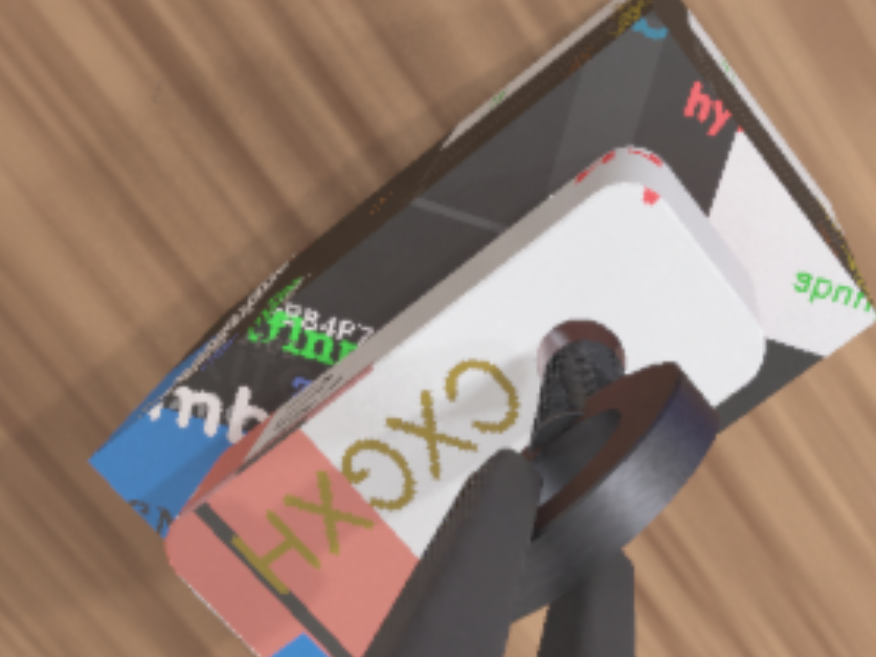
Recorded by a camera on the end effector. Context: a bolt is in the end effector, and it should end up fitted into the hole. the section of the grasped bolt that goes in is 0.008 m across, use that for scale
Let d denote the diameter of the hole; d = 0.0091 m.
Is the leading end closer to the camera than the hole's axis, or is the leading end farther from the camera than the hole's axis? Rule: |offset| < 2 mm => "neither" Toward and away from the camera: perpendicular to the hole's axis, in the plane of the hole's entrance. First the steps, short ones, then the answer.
Leading end at (585,377), hole at (581,362)
Gap along the axis ≈ 8.8 mm
Pushed straight in, it lands at (589,351)
Its miss has a component of 12.1 px closer to the camera
Scale that way ≈ 9.54 px/mm
Offset = 12.1 / 9.54 = 1.3 mm
Answer: neither

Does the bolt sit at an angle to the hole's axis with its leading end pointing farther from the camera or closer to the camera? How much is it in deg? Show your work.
If it were straight, the bolt would be seen about 18° from end-on
It's seen about 17° from end-on
Its back end leans 18 - 17 = 1° closer to the camera, so its leading end points farther from the camera
Answer: Farther, 1°
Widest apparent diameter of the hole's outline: 91 px
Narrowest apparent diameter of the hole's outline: 86 px
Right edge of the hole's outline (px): (625,369)
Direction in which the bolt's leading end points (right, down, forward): [-0.04, -0.37, 0.93]
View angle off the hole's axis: 17°
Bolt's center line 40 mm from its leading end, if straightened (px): (560,542)
